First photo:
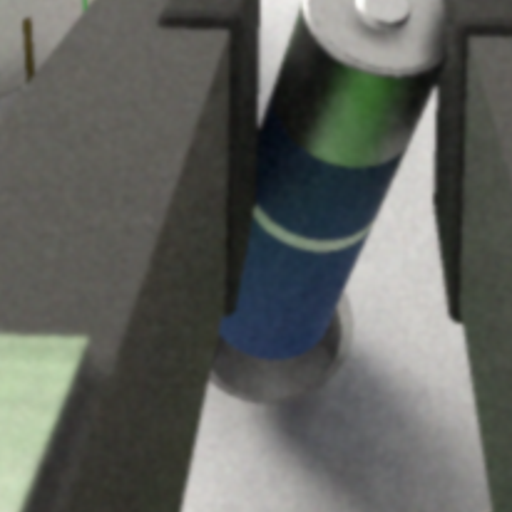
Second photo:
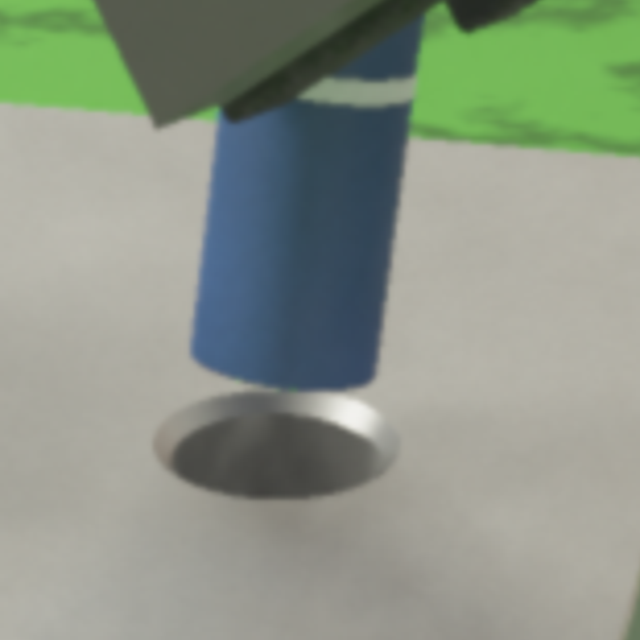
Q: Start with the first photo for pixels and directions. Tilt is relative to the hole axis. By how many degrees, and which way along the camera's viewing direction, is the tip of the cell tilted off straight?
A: 2° toward the camera
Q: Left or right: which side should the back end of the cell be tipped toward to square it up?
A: Left
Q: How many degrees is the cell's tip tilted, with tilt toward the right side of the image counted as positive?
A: -13°
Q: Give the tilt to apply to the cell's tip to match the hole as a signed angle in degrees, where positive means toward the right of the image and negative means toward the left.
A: +13°
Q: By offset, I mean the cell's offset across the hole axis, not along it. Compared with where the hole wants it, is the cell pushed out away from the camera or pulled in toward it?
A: Pulled in
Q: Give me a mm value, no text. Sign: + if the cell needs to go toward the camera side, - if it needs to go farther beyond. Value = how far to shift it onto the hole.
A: -1
